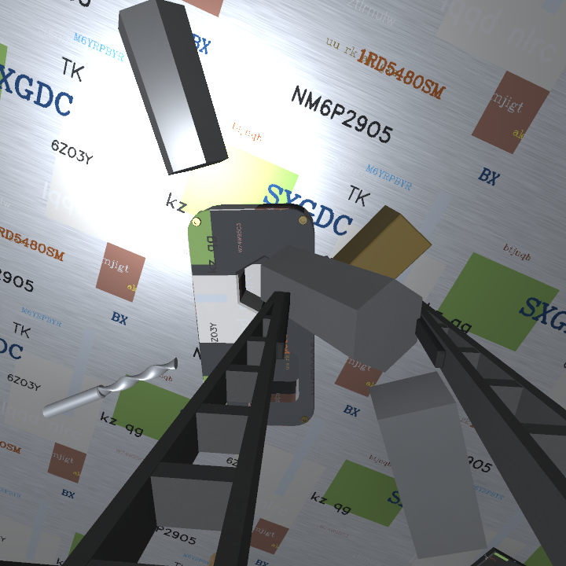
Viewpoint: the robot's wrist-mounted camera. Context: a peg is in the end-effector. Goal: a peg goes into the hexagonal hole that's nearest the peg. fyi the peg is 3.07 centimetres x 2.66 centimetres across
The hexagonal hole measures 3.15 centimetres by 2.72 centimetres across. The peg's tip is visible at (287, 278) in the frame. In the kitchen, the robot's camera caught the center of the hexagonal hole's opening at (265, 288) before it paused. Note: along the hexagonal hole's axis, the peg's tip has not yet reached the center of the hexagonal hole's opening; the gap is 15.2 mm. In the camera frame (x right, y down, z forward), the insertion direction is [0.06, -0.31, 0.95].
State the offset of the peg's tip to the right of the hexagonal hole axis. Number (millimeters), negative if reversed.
8.8
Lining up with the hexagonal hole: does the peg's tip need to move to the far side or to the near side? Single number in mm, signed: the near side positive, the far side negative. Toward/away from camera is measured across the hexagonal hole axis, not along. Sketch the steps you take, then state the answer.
Tip at (287, 278), hexagonal hole at (265, 288)
Gap along the axis ≈ 15.2 mm
Pushed straight in, it lands at (288, 269)
Its miss has a component of 23.9 px to the near side
Scale that way ≈ 1.93 px/mm
Offset = 23.9 / 1.93 = 12.4 mm
So: -12.4
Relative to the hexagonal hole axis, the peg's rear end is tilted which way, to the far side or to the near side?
Near side
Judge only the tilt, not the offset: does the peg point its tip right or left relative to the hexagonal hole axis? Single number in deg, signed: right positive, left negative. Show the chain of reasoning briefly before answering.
Tip at (287, 278)
50 mm back along its center line: (361, 314)
If it were straight, that would be at (279, 326)
The difference has a component of 78.9 px right
At about 3.06 px/mm, that's 78.9 / 3.06 = 25.8 mm
Its rear end leans asin(25.8 / 50) = 31° that way, so its tip points left
So: -31
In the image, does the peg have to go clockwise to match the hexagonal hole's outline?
No.
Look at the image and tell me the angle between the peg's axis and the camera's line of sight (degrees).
33
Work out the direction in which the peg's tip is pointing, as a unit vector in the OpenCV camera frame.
[-0.49, -0.25, 0.84]
